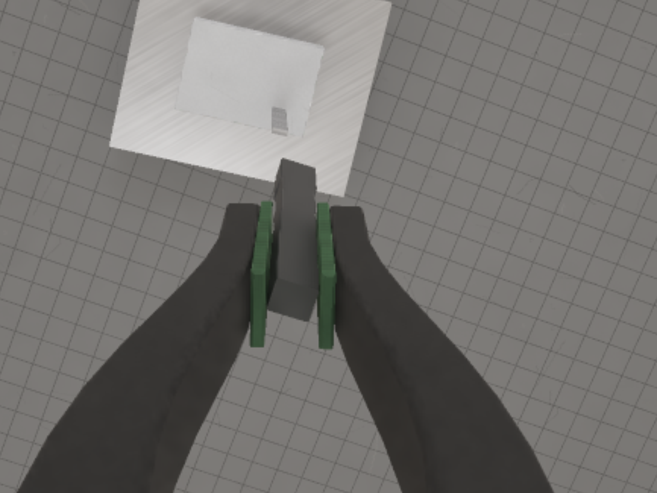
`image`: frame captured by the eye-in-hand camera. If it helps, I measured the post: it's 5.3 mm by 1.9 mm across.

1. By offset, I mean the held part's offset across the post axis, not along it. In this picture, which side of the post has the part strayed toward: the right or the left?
It has strayed toward the right.

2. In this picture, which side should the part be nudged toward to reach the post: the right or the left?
It should be nudged toward the left.

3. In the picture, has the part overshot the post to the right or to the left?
It has overshot to the right.

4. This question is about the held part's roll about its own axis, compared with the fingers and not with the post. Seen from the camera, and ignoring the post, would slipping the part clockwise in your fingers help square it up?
No

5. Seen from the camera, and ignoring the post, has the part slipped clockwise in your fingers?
Yes

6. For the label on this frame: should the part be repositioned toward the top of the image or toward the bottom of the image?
Bottom

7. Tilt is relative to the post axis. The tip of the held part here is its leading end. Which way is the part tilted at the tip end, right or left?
Right

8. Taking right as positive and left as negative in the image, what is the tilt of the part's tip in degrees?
2°

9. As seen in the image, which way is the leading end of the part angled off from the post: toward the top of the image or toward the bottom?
top
